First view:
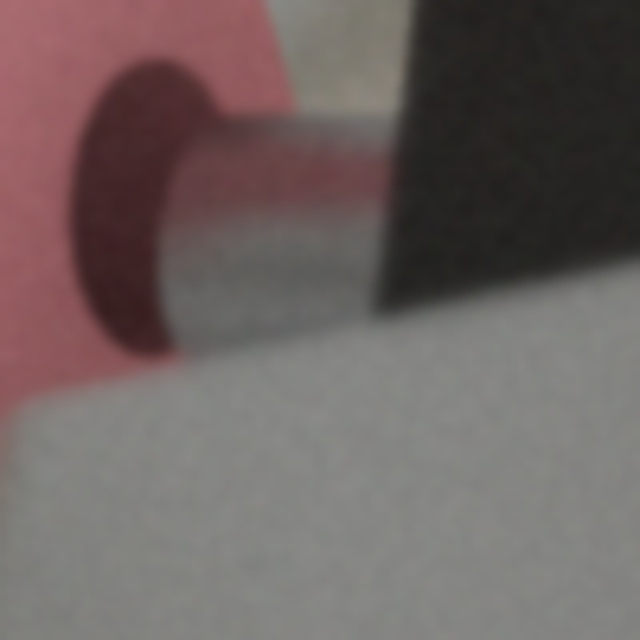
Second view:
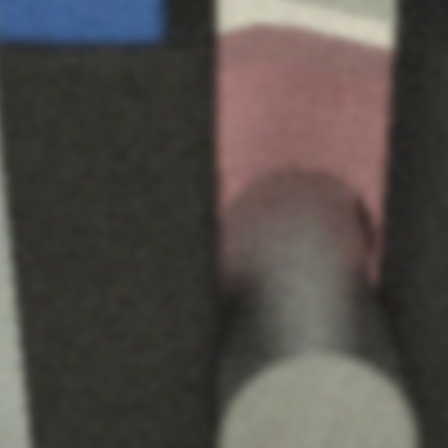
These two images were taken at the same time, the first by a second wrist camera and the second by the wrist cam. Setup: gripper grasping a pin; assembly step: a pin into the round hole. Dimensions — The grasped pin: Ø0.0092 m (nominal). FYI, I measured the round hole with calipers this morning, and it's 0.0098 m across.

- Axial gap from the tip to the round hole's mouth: 3.3 mm
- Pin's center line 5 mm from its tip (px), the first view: [375, 259]
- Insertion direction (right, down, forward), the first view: [-0.87, -0.06, 0.48]
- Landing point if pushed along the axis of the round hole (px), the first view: [156, 252]
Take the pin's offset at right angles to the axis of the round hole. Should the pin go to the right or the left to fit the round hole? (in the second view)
It should go to the right.
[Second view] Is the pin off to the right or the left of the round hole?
It's off to the left.
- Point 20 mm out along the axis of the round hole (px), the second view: [316, 325]
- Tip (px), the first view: [242, 255]
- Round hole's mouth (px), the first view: [156, 208]
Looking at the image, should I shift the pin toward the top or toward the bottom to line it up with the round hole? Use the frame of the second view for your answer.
Shift it toward the bottom of the image.
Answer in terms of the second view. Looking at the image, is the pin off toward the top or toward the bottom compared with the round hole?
It's off toward the top of the image.
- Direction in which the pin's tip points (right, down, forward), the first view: [-0.87, -0.05, 0.48]
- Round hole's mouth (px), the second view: [303, 242]
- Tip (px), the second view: [289, 240]
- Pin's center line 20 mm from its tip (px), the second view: [301, 326]
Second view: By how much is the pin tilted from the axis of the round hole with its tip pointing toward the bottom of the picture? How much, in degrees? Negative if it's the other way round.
0
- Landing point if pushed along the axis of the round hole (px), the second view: [288, 228]
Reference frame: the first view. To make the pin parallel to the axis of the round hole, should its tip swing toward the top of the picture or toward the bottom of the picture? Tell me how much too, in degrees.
0°
